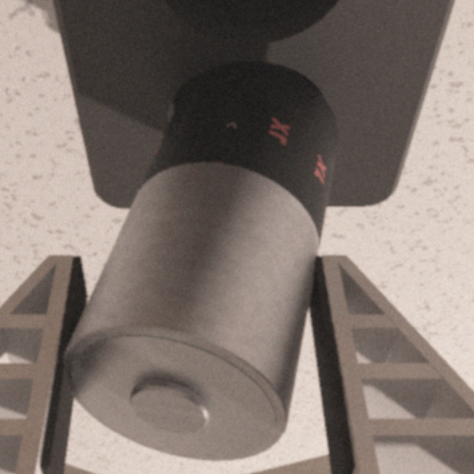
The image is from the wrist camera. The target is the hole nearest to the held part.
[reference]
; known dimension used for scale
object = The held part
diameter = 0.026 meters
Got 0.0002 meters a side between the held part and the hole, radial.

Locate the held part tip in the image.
(255, 131)

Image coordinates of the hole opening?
(247, 122)

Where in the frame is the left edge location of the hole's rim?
(167, 127)

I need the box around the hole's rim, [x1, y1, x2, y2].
[167, 61, 328, 174]

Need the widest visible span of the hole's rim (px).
161 px

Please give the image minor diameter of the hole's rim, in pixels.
112 px

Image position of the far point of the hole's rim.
(250, 174)

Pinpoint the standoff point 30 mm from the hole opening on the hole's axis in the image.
(254, 277)

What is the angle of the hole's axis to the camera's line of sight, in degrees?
46.0°

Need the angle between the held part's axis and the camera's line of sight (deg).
38.7°

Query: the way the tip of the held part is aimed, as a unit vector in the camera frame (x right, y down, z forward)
[0.24, -0.68, 0.69]

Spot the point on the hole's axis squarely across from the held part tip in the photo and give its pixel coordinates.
(248, 142)

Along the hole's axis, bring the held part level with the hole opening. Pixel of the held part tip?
(254, 111)

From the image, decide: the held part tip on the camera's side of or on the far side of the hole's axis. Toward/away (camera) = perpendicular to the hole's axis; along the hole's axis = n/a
Camera's side

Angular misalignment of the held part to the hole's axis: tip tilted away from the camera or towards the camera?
Away

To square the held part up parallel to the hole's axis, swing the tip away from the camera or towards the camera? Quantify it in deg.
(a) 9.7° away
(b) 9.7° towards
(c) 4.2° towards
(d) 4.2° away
b

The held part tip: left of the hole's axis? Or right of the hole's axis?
Right

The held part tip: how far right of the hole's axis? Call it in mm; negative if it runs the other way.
1

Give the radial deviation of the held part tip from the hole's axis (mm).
3 mm

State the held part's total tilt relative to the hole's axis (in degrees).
16.1°
